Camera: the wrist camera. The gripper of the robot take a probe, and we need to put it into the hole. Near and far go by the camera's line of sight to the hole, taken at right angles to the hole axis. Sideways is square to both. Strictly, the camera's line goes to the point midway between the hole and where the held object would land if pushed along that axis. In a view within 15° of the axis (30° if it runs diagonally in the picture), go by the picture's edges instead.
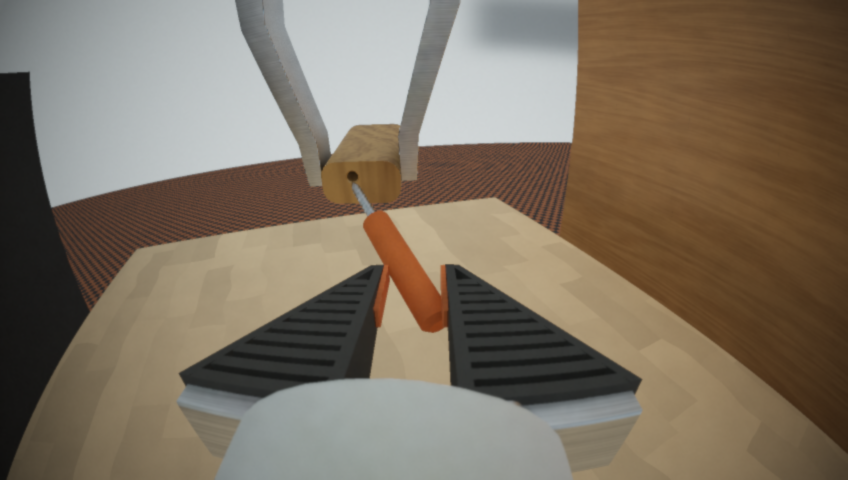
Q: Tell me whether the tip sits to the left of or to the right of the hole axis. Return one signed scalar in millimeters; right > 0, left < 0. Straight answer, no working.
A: +1
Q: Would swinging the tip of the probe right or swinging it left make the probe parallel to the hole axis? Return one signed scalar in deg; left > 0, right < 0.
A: -31
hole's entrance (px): (352, 177)
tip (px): (351, 181)
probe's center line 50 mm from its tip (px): (400, 262)
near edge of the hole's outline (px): (354, 172)
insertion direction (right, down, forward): [0.00, -0.56, 0.83]
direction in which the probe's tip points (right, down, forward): [-0.47, -0.67, 0.58]
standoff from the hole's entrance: 4 mm
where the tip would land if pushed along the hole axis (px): (353, 177)
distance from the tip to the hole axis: 1 mm
